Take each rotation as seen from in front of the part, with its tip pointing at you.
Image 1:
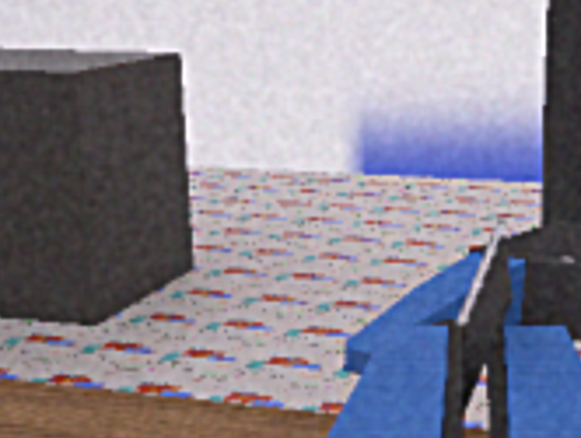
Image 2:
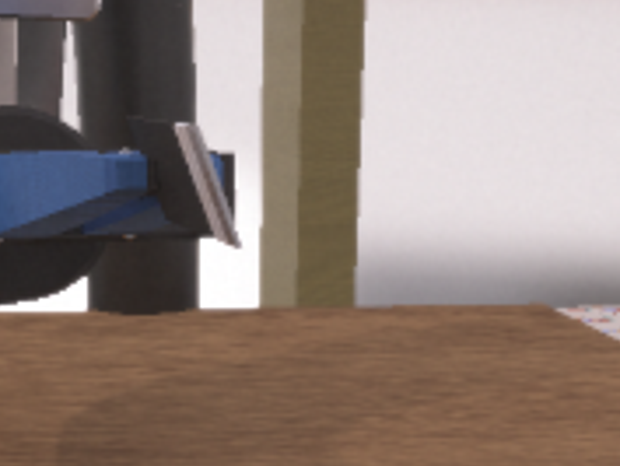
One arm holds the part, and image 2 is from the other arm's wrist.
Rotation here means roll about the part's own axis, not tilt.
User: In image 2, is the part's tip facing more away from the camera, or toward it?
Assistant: Toward
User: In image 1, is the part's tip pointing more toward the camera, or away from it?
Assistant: Away
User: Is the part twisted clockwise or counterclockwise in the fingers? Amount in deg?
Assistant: Counterclockwise, 21.4°
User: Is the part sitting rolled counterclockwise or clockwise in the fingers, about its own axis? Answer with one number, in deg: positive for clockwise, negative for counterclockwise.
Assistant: -21.4
